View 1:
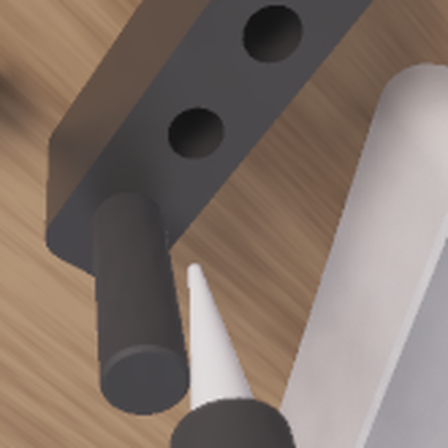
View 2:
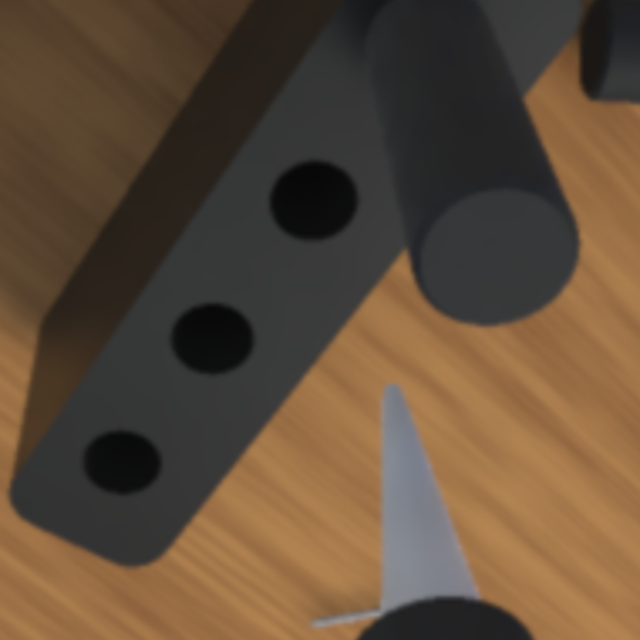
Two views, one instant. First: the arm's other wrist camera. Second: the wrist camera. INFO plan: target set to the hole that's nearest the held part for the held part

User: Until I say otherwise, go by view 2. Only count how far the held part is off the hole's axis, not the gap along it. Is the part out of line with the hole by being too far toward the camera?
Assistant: Yes
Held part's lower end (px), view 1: (194, 269)
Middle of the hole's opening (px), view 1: (195, 133)
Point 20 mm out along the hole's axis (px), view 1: (206, 172)
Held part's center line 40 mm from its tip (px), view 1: (223, 406)
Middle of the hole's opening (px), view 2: (313, 201)
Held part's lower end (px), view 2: (392, 391)
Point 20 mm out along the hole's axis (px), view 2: (321, 264)
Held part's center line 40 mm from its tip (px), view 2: (431, 612)
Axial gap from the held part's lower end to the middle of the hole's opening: 56.3 mm
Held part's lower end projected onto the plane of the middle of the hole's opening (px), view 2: (356, 188)
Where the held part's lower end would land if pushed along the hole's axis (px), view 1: (168, 142)
